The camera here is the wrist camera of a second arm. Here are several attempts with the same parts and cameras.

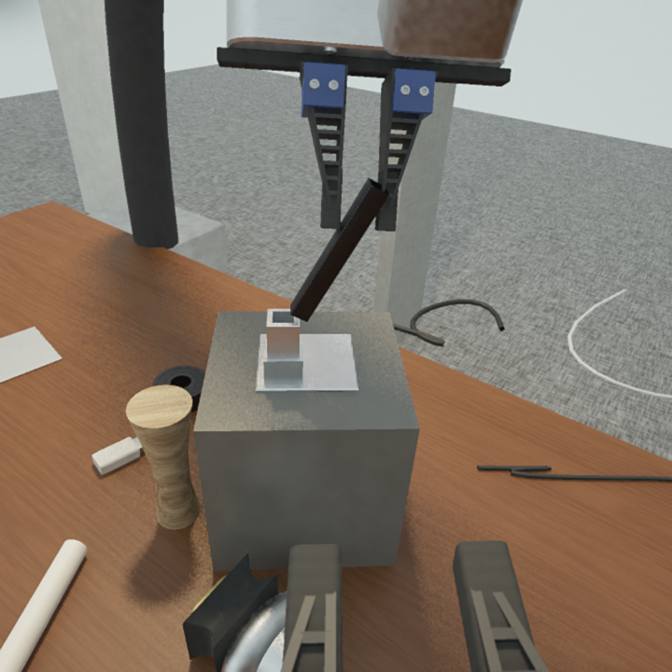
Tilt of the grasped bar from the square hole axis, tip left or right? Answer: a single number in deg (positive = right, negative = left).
-27.2

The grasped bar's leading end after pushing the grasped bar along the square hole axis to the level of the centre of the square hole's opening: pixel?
(298, 319)

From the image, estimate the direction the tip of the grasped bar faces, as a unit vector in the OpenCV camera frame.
[-0.50, 0.72, 0.48]

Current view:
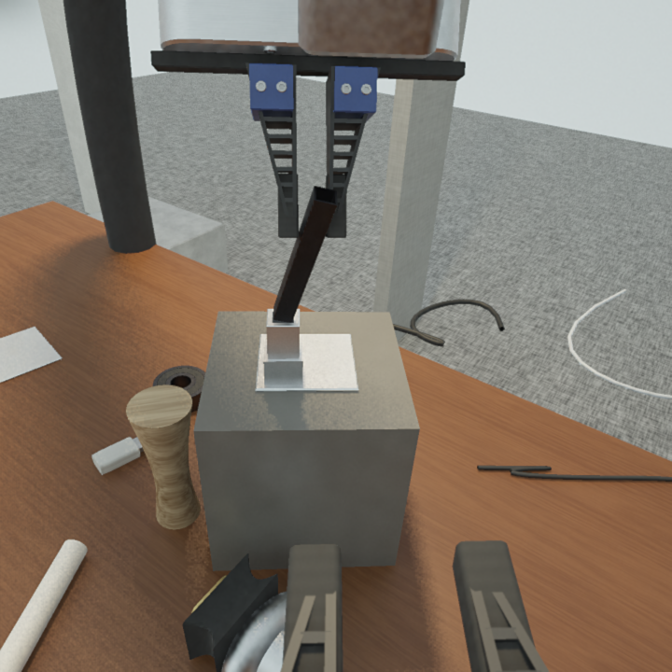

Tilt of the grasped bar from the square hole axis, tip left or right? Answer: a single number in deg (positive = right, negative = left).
-13.6

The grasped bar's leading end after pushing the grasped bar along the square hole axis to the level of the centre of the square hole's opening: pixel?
(283, 319)

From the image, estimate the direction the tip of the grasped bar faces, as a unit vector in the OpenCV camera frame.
[-0.30, 0.61, 0.73]

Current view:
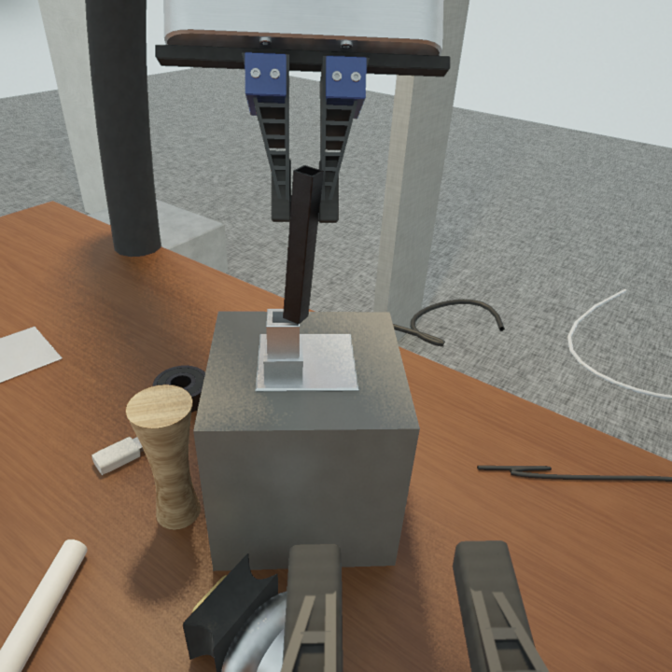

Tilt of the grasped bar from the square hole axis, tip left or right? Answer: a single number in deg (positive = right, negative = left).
-3.9

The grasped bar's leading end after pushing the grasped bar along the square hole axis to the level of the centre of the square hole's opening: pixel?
(295, 321)

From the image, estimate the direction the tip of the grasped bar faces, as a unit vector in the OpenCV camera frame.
[-0.11, 0.80, 0.59]

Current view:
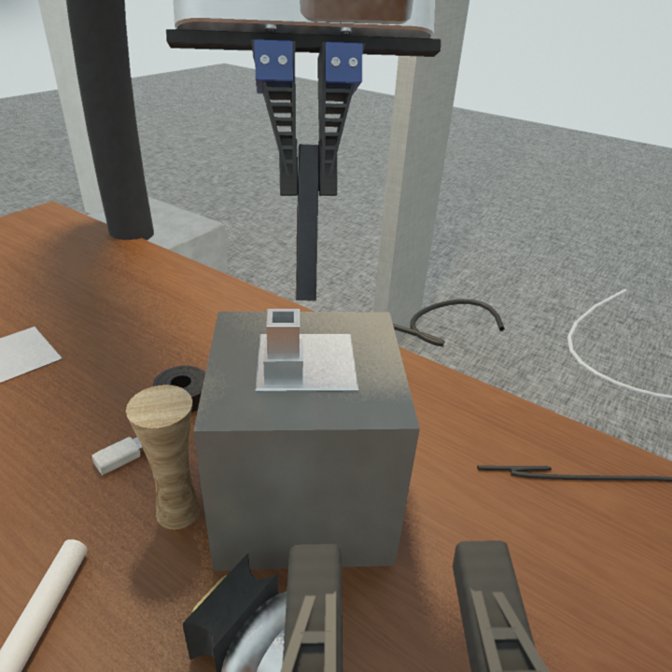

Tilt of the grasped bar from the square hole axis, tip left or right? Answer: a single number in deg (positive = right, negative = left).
-0.7

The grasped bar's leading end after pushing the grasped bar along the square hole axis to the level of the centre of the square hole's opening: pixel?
(305, 317)

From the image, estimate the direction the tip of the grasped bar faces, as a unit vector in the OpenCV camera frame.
[-0.02, 1.00, 0.08]

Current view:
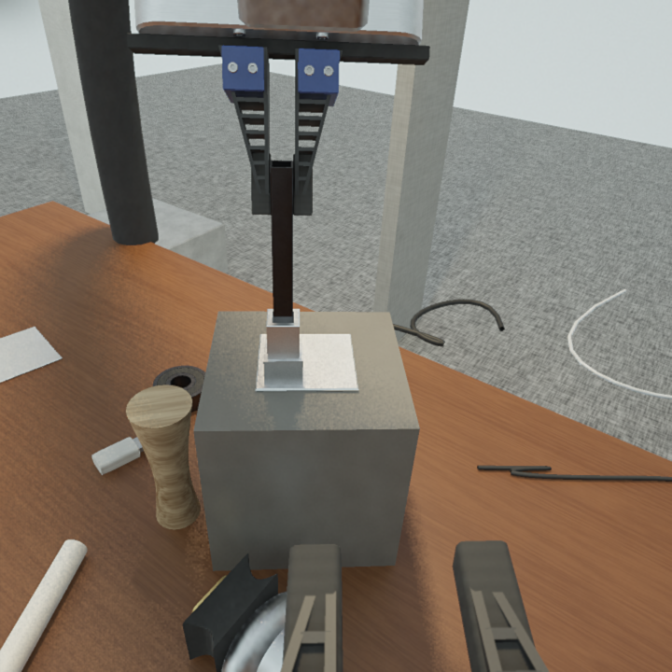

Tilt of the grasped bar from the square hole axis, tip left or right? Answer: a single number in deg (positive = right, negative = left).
0.0

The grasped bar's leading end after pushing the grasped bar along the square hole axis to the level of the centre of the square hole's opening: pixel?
(283, 317)

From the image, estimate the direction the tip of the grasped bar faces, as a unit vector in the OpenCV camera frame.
[-0.05, 0.82, 0.57]
